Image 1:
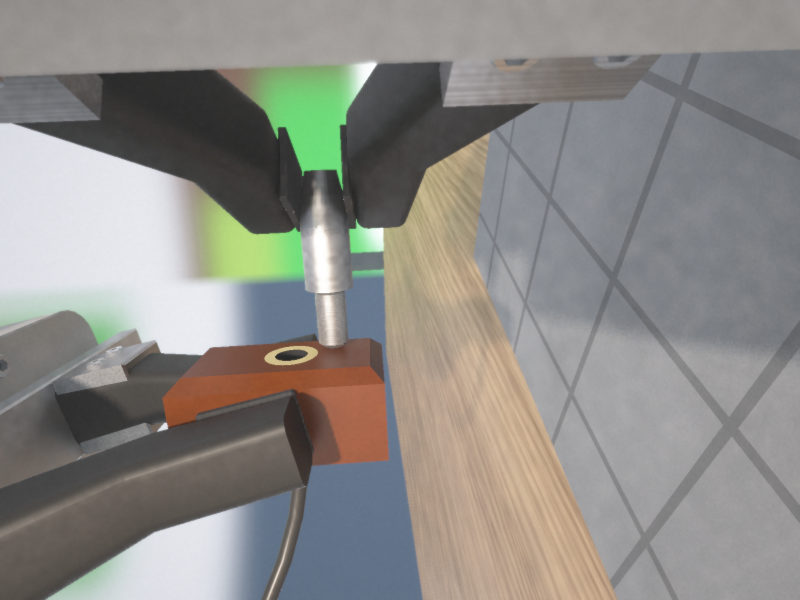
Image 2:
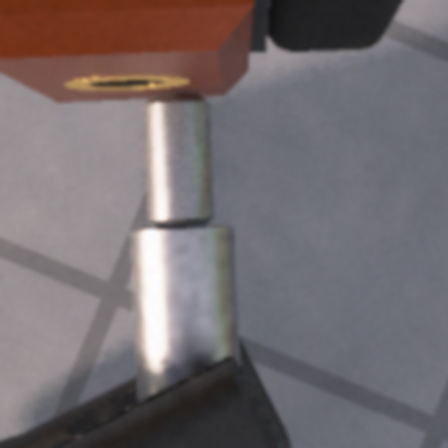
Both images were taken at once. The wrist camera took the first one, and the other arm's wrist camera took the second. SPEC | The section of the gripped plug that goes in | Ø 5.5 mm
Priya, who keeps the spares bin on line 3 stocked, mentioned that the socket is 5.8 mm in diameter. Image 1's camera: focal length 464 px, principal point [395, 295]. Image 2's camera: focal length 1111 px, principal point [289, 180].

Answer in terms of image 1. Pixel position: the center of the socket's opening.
[291, 355]

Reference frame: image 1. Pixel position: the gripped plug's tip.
[334, 344]

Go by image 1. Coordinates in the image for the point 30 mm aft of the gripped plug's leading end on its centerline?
[321, 179]

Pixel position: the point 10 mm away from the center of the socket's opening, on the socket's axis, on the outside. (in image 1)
[286, 301]

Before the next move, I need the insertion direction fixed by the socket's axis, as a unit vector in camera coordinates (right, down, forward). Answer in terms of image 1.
[0.04, 0.97, 0.23]

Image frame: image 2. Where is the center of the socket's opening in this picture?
[127, 83]

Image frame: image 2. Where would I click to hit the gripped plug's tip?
[175, 95]

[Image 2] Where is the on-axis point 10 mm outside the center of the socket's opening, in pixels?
[133, 215]

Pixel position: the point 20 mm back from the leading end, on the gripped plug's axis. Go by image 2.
[186, 337]

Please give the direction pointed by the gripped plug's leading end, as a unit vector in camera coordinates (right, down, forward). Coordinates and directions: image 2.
[-0.05, -1.00, 0.01]

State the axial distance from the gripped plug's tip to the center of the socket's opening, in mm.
0.4 mm

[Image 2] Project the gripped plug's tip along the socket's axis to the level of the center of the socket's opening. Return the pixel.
[175, 90]

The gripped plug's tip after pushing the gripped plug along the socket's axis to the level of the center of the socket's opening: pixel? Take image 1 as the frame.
[334, 346]

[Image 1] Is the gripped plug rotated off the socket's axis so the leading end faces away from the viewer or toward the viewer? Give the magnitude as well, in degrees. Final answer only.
0.0°

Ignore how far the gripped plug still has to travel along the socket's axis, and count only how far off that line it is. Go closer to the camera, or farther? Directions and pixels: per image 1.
Closer.

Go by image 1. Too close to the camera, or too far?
Too far.

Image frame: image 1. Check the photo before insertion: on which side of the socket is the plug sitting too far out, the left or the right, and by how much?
The right, 7.8 mm

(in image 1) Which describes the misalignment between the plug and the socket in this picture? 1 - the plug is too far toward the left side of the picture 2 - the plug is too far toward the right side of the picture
2
